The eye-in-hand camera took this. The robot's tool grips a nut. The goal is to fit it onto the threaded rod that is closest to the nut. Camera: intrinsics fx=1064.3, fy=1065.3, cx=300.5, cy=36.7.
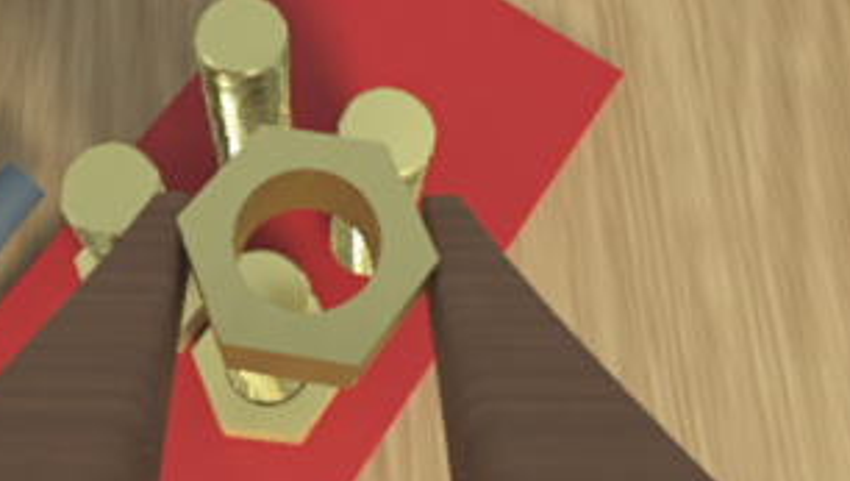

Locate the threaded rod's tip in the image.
(259, 299)
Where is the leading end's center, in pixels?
(304, 273)
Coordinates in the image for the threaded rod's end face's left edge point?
(210, 300)
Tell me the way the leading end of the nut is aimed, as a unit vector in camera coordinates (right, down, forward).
[-0.02, 0.48, 0.88]
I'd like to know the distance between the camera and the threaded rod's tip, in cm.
16.3 cm
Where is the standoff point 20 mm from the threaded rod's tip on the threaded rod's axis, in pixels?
(253, 264)
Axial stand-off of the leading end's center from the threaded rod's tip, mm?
Unclear when looking along the axis: about 26 to 43 mm. A look from the side would help.
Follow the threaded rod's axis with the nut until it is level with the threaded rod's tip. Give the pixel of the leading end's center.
(304, 324)
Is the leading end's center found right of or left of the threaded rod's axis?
right
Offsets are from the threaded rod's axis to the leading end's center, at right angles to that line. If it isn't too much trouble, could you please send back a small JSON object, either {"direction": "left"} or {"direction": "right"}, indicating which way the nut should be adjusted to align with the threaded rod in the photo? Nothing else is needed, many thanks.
{"direction": "left"}
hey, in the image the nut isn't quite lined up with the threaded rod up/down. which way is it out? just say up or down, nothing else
down
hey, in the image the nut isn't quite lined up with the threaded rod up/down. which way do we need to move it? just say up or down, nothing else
up
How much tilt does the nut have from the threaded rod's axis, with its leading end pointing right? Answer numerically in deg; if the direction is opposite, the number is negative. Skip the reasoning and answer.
-1
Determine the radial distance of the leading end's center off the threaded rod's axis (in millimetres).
7.6
